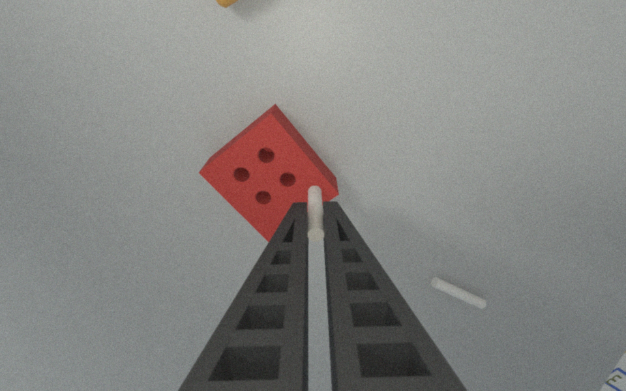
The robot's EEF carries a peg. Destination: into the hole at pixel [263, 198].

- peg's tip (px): (314, 191)
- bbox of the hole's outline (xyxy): [255, 191, 270, 205]
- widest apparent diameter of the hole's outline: 15 px
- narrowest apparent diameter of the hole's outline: 13 px
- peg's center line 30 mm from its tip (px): (315, 234)
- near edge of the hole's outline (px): (263, 191)
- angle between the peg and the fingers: 0 degrees
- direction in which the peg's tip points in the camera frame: [-0.01, -0.45, 0.90]
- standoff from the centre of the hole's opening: 1.3 mm
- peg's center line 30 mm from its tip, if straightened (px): (315, 234)
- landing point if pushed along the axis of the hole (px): (314, 190)

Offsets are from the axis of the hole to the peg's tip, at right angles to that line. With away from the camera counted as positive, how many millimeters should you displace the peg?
6.2 mm

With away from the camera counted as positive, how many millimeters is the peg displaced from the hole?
-6.2 mm
